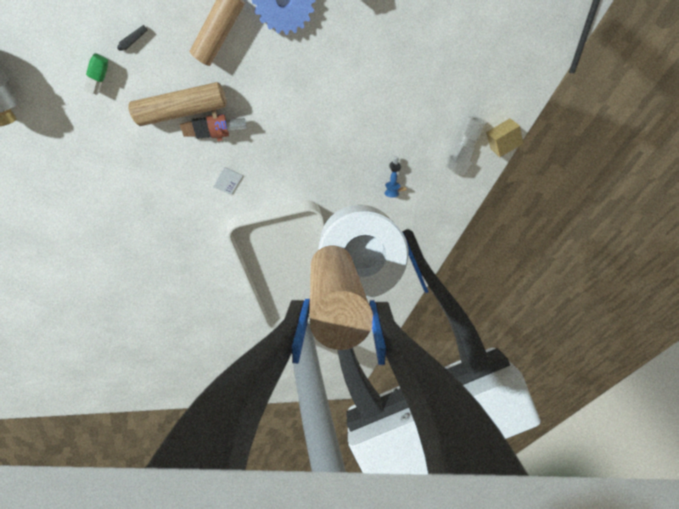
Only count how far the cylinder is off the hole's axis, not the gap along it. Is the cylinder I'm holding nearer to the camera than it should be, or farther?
It's farther than it should be.
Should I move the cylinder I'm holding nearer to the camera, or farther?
I should move it nearer.
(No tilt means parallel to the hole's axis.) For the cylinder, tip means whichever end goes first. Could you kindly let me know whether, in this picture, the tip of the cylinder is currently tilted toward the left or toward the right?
The tip is tilted toward the left.
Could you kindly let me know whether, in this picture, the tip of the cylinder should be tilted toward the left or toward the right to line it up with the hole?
The tip should be tilted toward the right.
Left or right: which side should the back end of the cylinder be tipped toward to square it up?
Left
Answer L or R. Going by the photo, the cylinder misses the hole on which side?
L
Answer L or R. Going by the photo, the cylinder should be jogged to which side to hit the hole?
R
